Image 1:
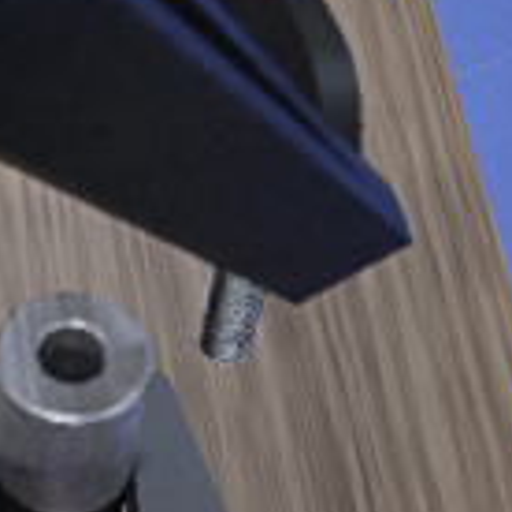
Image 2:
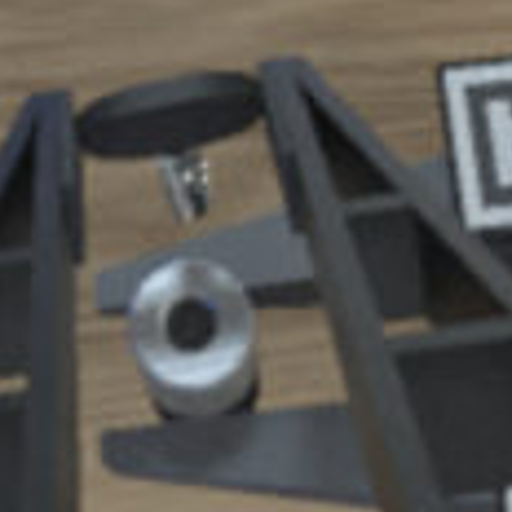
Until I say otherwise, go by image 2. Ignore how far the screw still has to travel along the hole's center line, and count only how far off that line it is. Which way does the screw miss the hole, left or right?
right
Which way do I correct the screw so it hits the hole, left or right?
left
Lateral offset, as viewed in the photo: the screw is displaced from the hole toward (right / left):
Right
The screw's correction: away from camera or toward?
Toward the camera.
